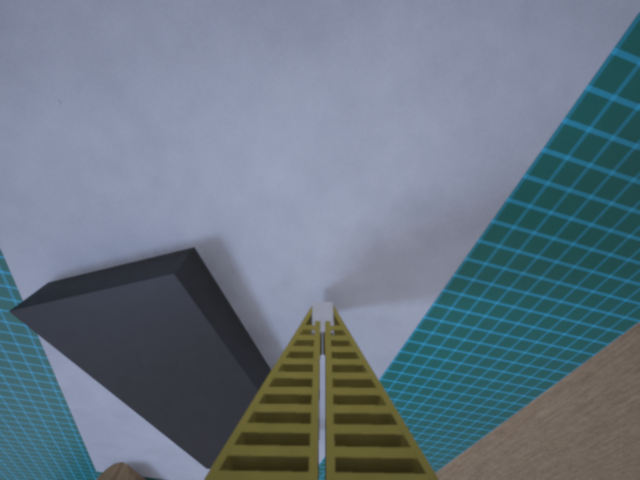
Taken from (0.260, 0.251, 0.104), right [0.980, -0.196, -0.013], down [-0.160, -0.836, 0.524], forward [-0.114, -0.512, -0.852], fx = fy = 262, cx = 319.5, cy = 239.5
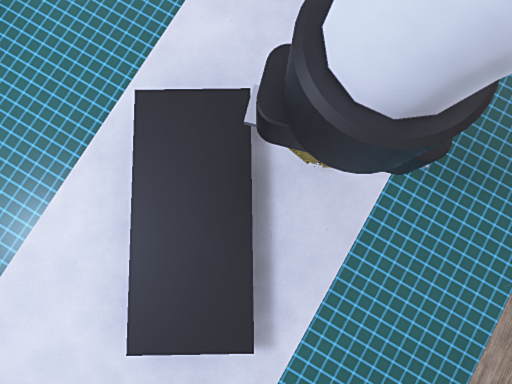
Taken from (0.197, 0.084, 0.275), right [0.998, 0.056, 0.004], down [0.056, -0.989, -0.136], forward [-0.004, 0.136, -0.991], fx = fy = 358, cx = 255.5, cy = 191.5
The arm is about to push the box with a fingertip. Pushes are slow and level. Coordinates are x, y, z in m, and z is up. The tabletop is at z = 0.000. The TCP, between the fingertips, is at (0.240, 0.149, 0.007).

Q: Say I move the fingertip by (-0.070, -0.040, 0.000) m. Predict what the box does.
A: It slides along with almost no turn.

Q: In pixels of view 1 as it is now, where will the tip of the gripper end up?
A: (226, 370)
